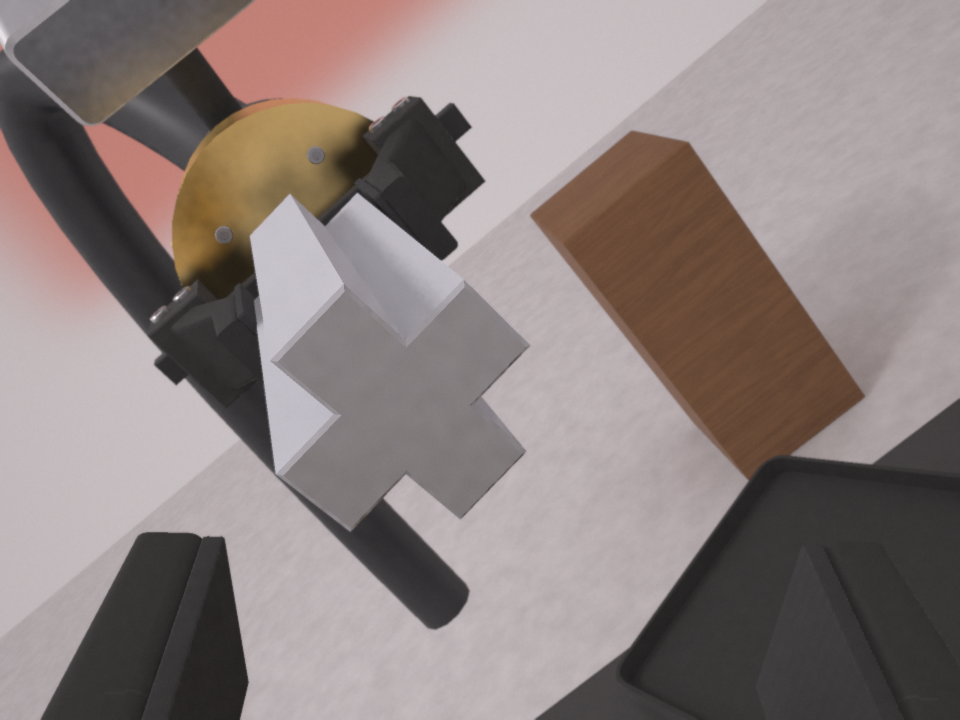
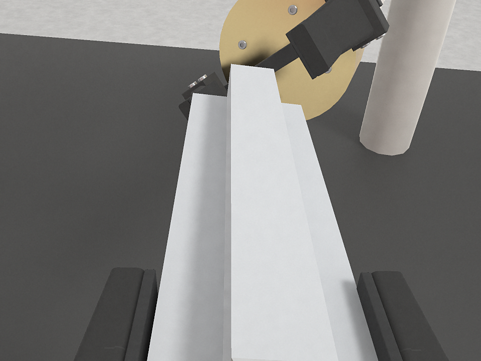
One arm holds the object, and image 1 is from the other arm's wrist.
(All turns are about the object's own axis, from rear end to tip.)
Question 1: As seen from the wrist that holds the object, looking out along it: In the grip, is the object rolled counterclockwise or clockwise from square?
Clockwise

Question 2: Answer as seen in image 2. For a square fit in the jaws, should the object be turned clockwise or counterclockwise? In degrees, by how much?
Counterclockwise, 5°

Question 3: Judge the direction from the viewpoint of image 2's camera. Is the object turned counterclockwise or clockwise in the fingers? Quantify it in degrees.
Clockwise, 5°
